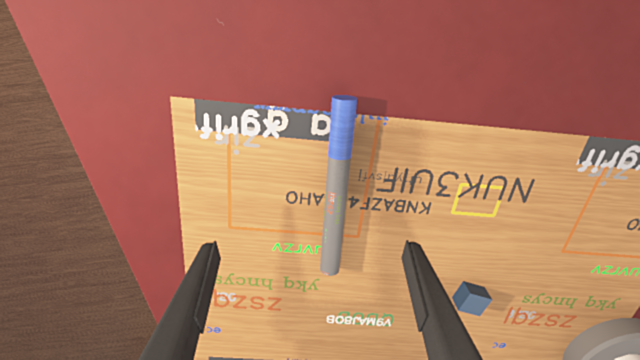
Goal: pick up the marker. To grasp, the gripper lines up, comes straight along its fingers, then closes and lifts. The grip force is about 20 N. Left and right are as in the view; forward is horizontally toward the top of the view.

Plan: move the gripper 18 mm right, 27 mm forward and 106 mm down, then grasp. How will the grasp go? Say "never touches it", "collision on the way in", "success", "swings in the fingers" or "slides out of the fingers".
never touches it
